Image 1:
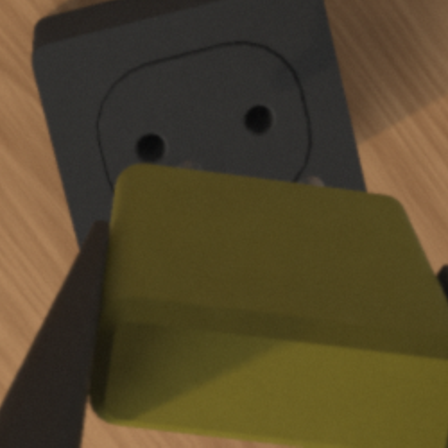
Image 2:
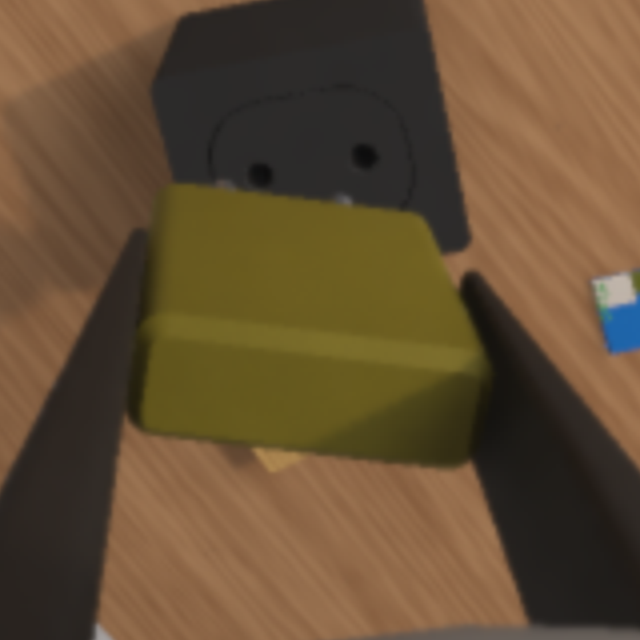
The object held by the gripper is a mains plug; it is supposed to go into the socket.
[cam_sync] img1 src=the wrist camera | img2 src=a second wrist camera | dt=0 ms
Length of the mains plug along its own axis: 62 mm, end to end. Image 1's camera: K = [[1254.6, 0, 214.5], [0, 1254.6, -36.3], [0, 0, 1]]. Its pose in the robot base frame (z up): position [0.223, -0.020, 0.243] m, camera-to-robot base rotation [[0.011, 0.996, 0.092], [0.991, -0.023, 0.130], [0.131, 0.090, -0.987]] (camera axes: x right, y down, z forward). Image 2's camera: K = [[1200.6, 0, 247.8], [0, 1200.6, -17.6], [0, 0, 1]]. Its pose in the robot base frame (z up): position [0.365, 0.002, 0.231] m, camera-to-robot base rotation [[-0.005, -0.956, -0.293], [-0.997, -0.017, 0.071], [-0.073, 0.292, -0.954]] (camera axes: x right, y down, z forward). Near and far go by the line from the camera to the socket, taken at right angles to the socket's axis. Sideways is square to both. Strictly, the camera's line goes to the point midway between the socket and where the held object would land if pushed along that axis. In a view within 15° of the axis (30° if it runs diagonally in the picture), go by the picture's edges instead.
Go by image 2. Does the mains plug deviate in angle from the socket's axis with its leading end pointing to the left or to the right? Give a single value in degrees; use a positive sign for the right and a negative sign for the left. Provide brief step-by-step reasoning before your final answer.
Leading end at (280, 198)
50 mm back along its center line: (303, 349)
If it were straight, that would be at (260, 386)
The difference has a component of 39.2 px to the right
At about 8.18 px/mm, that's 39.2 / 8.18 = 4.8 mm
Its back end leans asin(4.8 / 50) = 6° that way, so its leading end points to the left
Answer: -6
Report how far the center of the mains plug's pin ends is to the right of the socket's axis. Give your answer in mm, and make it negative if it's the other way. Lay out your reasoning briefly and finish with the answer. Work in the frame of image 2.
Leading end at (280, 198), socket at (310, 167)
Gap along the axis ≈ 18.5 mm
Pushed straight in, it lands at (285, 149)
Its miss has a component of 26.8 px to the left
Scale that way ≈ 5.63 px/mm
Offset = 26.8 / 5.63 = 4.8 mm
Answer: -4.8
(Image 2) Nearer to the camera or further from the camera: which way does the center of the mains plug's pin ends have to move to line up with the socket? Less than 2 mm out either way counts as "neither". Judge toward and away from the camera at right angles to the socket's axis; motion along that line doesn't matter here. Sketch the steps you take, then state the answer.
Image 2: leading end at (280, 198), socket at (310, 167)
Image 1: leading end at (249, 180), socket at (205, 133)
Let g be the gap along the axis, d the offset away from image 2's camera, and s the offset to the right in image 2
s ≈ -4.8 mm
In image 2 it looks 5.2 mm out along the axis: 0.43 g + 0.9 d + 0.02 s = 5.2
In image 1 it looks 9.6 mm out along the axis: 0.25 g - 0.83 d - 0.5 s = 9.6
Solving: g = 18.7 mm, d = -3.0 mm
Answer: Further
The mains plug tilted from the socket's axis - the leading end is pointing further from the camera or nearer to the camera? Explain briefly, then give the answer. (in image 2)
Leading end at (280, 198)
50 mm back along its center line: (303, 349)
If it were straight, that would be at (260, 386)
The difference has a component of 38.1 px nearer to the camera
At about 7.03 px/mm, that's 38.1 / 7.03 = 5.4 mm
Its back end leans asin(5.4 / 50) = 6° that way, so its leading end points further from the camera
Answer: Further
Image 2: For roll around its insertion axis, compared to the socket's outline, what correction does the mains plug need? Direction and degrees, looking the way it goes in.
Counterclockwise 21°
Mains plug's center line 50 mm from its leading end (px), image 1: (274, 336)
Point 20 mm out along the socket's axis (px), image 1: (221, 163)
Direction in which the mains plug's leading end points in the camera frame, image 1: [-0.03, -0.19, 0.98]
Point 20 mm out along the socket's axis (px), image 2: (307, 221)
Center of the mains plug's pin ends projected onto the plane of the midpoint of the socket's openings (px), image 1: (232, 152)
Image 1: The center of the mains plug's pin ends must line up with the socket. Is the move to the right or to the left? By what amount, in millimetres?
Left, 2.4 mm
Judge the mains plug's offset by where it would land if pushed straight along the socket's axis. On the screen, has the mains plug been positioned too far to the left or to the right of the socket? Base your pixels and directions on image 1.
It has been positioned too far to the right.
